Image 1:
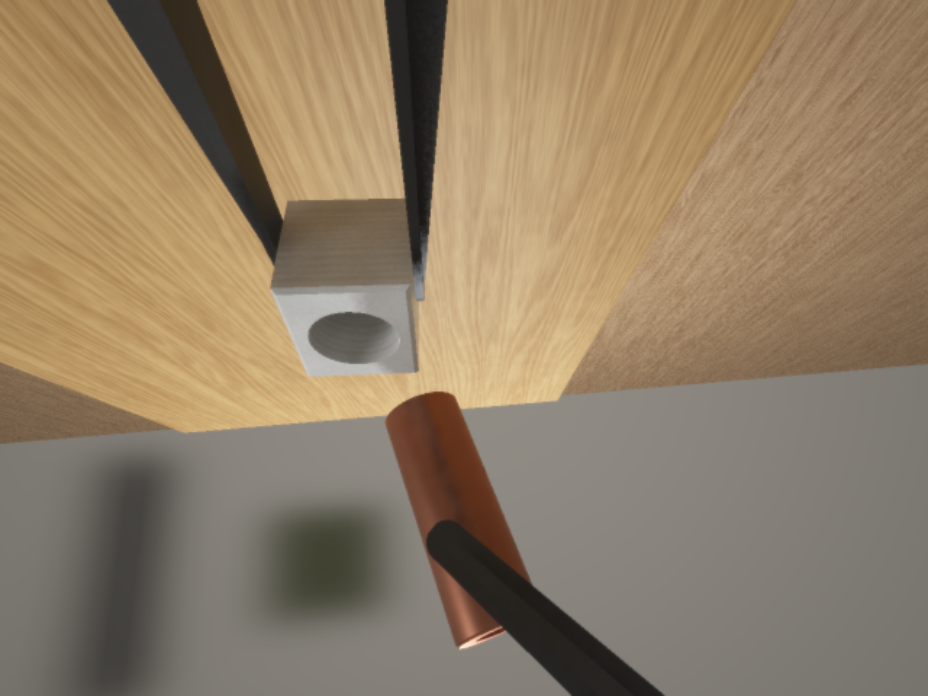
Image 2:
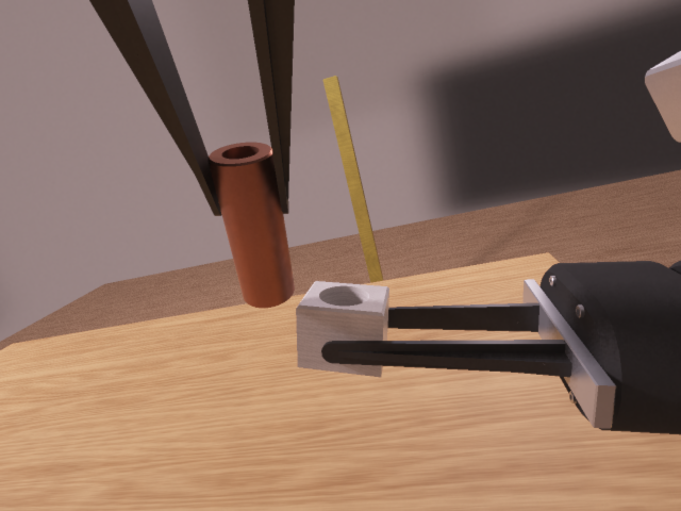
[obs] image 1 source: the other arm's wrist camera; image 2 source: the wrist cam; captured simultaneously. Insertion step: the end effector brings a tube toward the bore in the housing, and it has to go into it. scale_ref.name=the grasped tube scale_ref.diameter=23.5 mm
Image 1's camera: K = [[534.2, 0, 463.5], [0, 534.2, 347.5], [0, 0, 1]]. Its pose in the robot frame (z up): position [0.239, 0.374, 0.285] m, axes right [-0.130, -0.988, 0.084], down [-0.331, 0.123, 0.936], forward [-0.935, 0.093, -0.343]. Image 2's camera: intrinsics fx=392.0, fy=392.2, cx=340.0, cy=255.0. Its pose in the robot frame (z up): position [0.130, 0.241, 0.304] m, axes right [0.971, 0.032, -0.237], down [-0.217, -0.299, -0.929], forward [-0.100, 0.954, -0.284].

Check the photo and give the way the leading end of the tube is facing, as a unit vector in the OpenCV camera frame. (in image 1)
[-0.35, -0.78, 0.52]

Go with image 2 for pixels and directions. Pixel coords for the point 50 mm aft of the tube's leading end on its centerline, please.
(248, 189)

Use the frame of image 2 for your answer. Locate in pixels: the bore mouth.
(344, 295)

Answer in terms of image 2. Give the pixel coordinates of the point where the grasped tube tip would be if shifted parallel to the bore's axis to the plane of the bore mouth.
(269, 303)

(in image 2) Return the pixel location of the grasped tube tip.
(269, 290)

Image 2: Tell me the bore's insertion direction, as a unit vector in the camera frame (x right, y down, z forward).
[-0.01, 0.95, 0.30]

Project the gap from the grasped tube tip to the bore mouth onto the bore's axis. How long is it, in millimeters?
6.4 mm

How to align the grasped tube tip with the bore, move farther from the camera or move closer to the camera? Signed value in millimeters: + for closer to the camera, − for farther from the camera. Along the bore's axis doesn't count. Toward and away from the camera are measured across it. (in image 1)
+29.7

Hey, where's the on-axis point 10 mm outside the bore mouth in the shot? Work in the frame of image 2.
(344, 275)

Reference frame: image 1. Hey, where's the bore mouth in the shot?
(354, 339)

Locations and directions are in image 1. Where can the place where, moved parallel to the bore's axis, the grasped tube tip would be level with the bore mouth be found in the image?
(421, 395)

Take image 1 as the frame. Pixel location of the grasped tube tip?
(421, 412)

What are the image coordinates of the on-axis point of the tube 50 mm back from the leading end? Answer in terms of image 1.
(479, 572)

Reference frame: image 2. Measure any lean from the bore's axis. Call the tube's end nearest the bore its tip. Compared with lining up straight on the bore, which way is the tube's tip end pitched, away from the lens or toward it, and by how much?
Away from the lens, 17°
